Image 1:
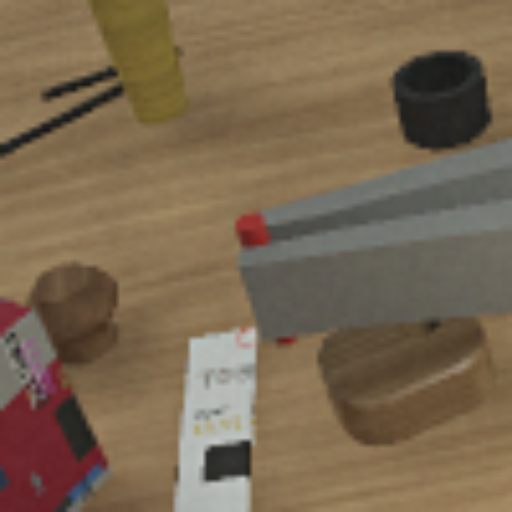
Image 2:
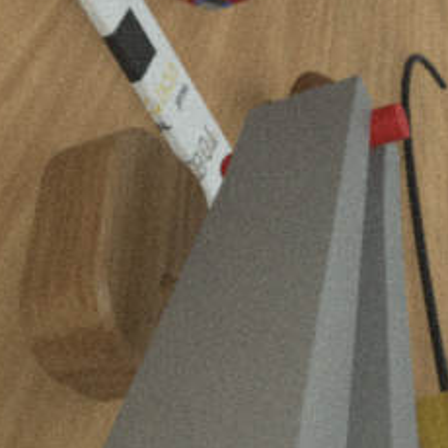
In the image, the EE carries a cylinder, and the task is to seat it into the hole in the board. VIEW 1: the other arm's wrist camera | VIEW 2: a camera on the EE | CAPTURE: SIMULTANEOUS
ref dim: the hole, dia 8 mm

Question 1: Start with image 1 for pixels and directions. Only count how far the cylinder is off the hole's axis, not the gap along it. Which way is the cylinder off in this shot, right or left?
It's off to the left.
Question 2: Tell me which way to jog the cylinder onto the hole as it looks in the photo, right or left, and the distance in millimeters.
Right, 33.2 millimeters
